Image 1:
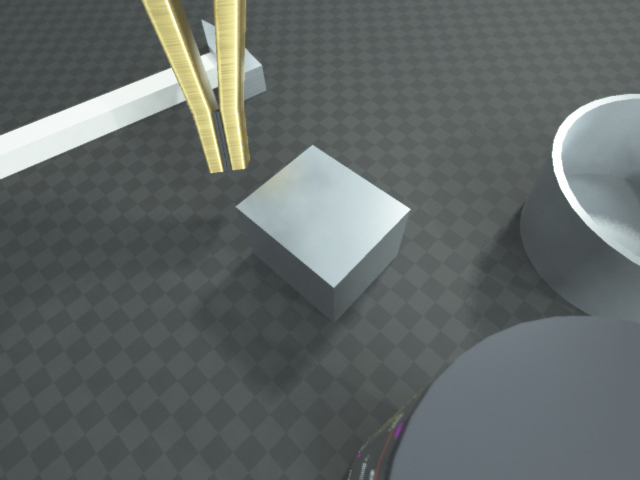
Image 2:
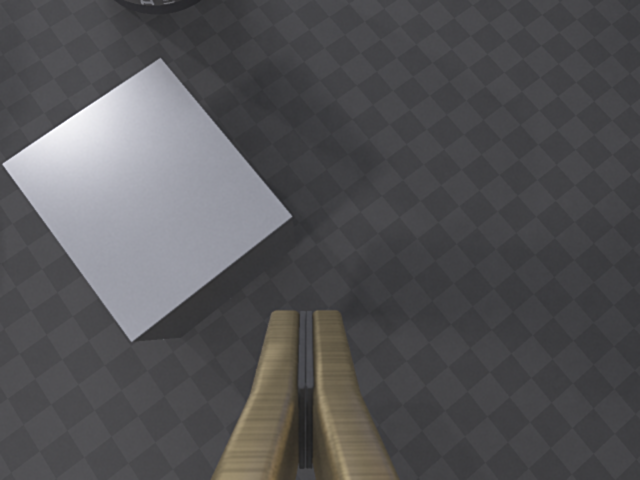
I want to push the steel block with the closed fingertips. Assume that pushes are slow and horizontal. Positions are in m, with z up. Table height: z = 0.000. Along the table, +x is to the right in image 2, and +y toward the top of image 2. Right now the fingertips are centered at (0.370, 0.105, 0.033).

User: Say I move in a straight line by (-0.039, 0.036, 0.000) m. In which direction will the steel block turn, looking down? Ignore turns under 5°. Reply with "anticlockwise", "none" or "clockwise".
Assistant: none

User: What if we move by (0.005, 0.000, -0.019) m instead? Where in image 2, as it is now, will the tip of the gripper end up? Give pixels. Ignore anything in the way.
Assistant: (323, 344)
